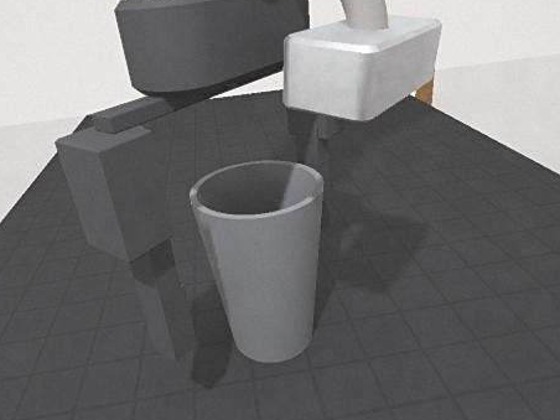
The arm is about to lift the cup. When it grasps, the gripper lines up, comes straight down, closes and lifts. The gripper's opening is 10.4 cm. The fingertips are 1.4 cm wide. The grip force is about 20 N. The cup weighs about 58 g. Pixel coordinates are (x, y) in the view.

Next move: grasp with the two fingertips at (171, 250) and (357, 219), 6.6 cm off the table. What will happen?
It's held firmly, and lifts cleanly.
